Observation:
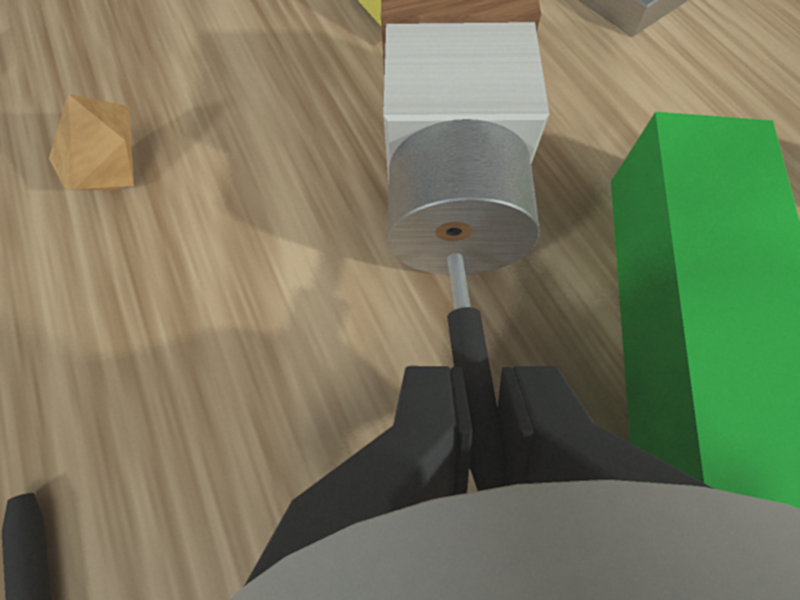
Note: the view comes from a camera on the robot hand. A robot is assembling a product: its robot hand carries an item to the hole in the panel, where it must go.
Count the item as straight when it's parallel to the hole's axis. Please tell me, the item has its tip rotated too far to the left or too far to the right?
Too far to the left.
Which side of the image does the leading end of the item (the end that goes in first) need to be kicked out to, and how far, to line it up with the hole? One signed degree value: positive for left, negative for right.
-5°
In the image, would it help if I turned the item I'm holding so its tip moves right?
Yes
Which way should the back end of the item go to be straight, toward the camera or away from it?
Away from the camera, by 7°.
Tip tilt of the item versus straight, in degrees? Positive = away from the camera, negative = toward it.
+7°
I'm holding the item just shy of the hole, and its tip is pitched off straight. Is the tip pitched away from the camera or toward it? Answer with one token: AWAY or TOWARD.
AWAY
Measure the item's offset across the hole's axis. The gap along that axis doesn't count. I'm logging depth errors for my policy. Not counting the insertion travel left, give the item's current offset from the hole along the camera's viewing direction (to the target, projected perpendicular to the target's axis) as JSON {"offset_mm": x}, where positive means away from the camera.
{"offset_mm": 6.0}
